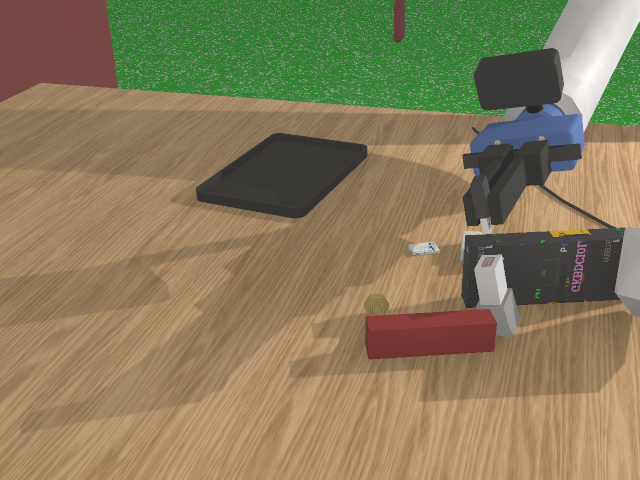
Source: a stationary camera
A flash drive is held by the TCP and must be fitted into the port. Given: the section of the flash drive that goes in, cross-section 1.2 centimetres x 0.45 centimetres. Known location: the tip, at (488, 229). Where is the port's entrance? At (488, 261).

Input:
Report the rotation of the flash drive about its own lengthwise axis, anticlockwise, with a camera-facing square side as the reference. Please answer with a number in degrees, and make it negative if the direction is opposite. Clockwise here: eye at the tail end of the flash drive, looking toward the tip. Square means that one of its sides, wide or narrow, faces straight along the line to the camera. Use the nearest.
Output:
-17
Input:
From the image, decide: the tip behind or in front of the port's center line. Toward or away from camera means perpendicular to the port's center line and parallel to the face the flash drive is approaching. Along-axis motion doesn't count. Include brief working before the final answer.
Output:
Tip at (488, 229), port at (488, 261)
Gap along the axis ≈ 26.9 mm
Pushed straight in, it lands at (494, 266)
Its miss has a component of 5.2 px toward the viewer
Scale that way ≈ 0.64 px/mm
Offset = 5.2 / 0.64 = 8.1 mm
So: In front
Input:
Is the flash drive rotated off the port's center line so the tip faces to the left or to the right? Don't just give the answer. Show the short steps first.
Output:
Tip at (488, 229)
30 mm back along its center line: (479, 188)
If it were straight, that would be at (481, 186)
The difference has a component of 1.5 px to the left
At about 1.6 px/mm, that's 1.5 / 1.6 = 0.9 mm
Its tail end leans asin(0.9 / 30) = 2° that way, so its tip points to the right
So: Right
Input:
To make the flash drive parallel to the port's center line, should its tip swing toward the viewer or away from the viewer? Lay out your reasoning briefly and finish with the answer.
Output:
Tip at (488, 229)
30 mm back along its center line: (479, 188)
If it were straight, that would be at (481, 186)
The difference has a component of 1.4 px toward the viewer
At about 0.54 px/mm, that's 1.4 / 0.54 = 2.6 mm
Its tail end leans asin(2.6 / 30) = 5° that way, so its tip points away from the viewer
So: Toward
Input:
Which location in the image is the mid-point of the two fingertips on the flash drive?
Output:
(482, 210)
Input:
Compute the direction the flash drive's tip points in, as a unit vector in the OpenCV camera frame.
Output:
[0.26, 0.86, 0.44]
